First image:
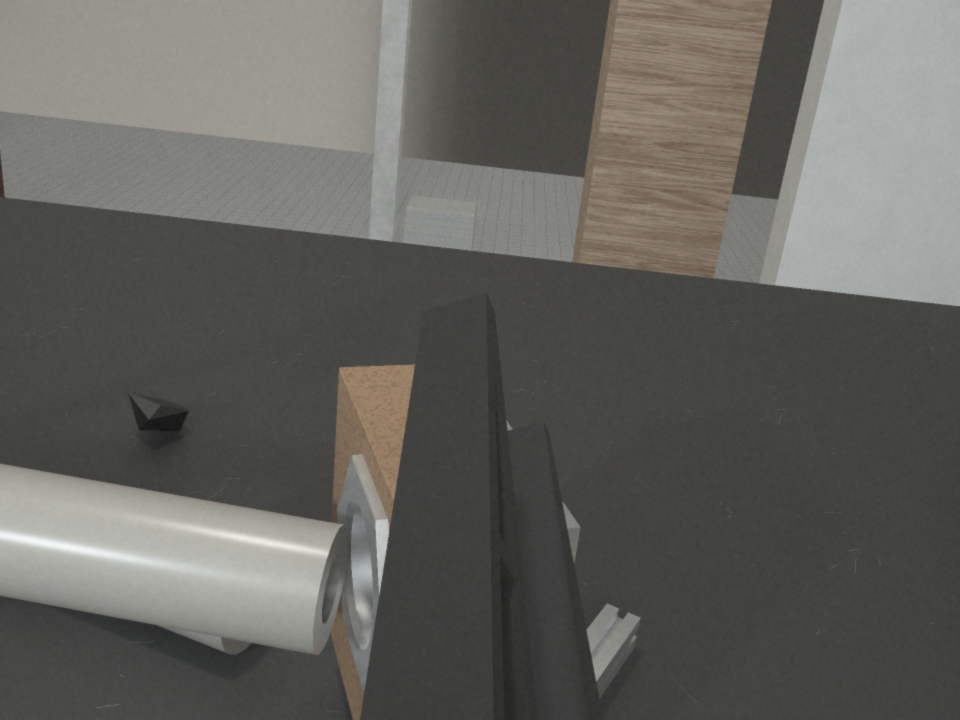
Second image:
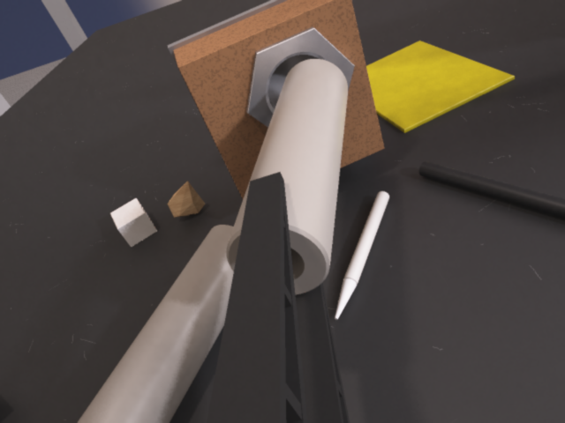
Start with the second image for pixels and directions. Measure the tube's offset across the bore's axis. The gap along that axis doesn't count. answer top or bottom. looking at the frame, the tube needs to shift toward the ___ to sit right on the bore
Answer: bottom
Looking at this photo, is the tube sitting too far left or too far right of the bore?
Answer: It's sitting too far right.
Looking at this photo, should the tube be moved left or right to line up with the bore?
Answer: It should be moved left.
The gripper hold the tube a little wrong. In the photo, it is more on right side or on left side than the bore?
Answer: Right side
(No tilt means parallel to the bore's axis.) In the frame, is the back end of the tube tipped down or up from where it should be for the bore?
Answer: down
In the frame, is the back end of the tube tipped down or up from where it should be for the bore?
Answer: down
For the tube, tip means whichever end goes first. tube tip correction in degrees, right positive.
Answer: -24
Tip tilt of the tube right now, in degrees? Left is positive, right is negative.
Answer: -24°
